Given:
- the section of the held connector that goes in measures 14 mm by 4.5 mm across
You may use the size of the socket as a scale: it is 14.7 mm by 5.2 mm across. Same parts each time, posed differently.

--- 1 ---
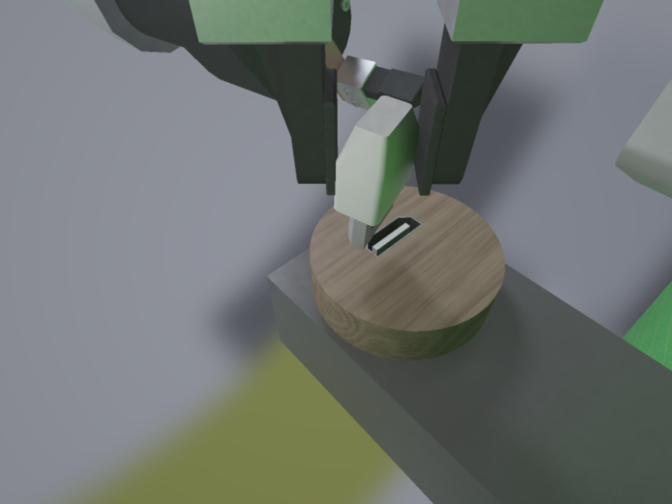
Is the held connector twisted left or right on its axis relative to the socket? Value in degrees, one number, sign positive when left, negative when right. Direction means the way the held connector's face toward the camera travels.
-18
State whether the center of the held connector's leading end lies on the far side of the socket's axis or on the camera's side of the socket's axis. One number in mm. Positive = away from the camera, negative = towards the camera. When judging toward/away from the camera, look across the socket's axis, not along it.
-6.1
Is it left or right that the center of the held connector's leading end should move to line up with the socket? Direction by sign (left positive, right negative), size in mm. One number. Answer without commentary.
-5.2

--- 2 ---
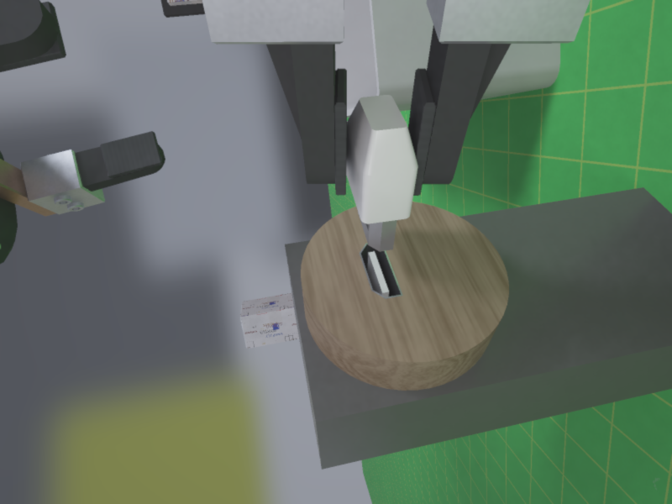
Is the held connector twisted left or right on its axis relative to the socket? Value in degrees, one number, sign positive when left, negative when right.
2
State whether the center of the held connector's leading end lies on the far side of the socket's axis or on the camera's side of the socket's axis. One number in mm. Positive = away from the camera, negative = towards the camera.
5.3
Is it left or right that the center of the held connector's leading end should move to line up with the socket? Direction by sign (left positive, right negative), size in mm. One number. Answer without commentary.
-1.8

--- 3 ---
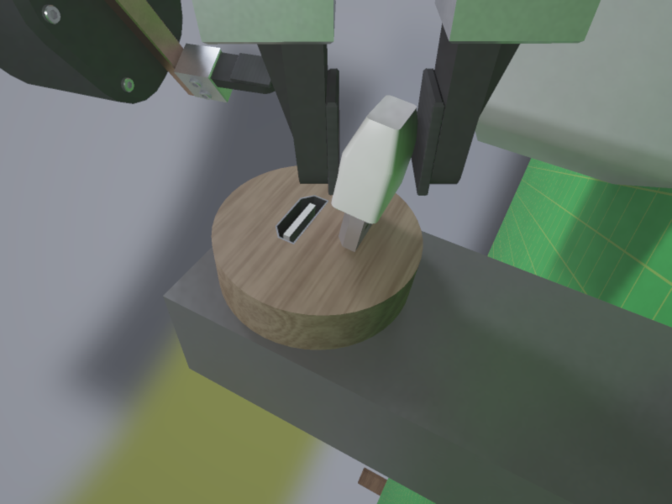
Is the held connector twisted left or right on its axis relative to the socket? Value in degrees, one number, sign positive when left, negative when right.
-1
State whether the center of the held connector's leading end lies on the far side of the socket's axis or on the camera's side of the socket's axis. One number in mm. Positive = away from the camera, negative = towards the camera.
-2.5
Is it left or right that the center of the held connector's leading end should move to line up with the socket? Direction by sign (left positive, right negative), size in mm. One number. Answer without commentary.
12.1

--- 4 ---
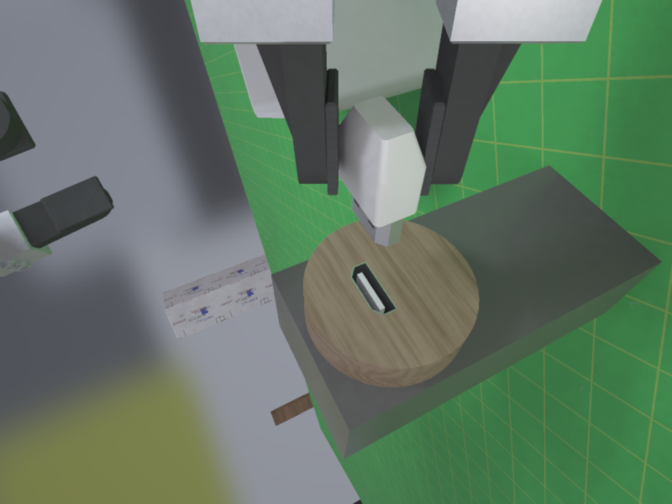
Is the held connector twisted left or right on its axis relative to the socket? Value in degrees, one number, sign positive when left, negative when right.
1
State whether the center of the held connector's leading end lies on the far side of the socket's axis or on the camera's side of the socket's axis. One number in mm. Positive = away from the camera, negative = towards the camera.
3.0
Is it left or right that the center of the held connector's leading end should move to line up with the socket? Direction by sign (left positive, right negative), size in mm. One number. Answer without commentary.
-2.1

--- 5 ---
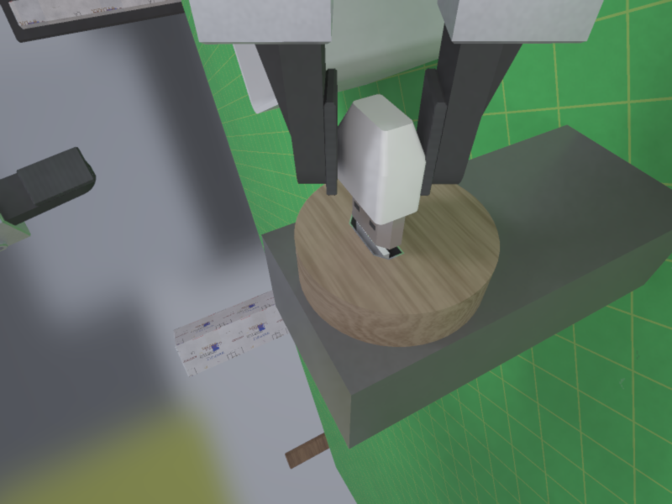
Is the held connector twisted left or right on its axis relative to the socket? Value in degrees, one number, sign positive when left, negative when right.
0
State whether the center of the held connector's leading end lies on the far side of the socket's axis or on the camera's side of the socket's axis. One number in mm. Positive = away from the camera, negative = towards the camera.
0.0
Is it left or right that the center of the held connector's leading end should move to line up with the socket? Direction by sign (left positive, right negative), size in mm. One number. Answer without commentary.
0.0

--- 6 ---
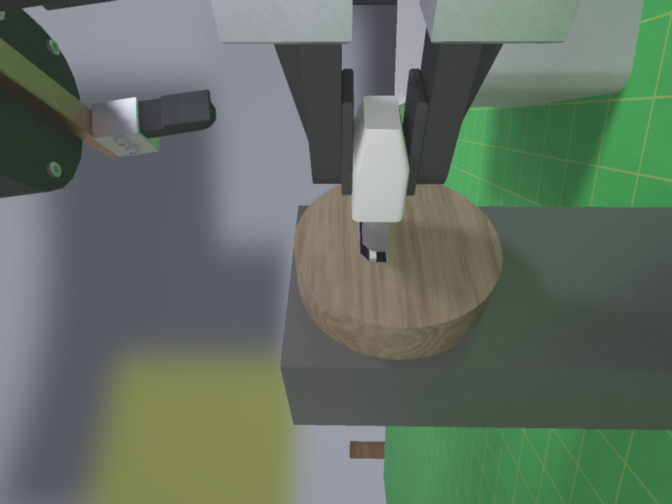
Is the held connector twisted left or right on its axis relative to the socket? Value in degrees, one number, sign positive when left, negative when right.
0
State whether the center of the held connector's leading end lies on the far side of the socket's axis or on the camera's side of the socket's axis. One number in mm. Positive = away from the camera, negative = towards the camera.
0.0
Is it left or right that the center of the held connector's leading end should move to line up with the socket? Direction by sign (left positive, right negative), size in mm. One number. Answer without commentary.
0.0

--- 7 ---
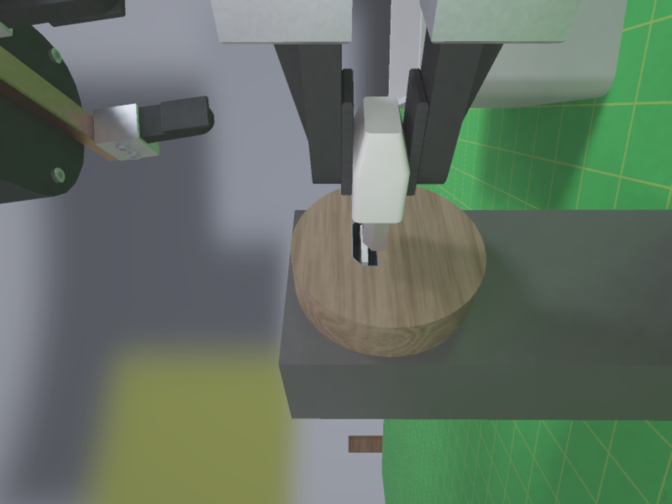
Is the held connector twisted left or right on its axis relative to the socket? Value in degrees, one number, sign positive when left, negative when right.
0
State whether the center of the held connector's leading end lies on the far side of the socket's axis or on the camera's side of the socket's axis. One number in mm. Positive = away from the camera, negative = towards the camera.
-2.2
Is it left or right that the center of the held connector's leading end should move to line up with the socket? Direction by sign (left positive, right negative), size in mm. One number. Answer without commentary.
1.6
